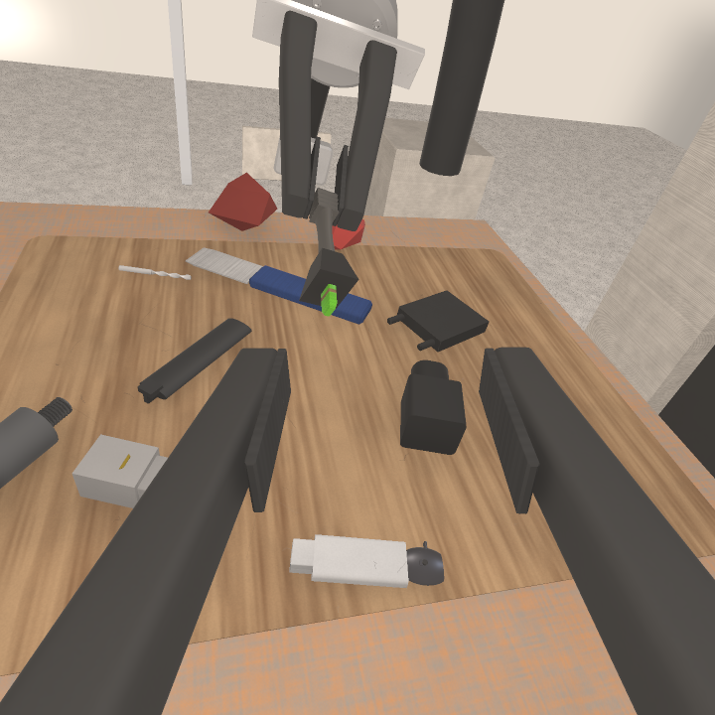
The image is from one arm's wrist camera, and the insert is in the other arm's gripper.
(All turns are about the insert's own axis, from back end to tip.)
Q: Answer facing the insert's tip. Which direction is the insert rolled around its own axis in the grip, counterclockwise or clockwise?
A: clockwise

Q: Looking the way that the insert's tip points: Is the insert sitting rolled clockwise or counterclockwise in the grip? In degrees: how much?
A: 10° counterclockwise

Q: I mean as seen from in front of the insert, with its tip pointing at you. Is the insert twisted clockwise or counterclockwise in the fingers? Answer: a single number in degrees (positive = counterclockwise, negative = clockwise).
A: -10

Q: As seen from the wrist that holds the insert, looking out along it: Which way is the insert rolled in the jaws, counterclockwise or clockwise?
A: counterclockwise
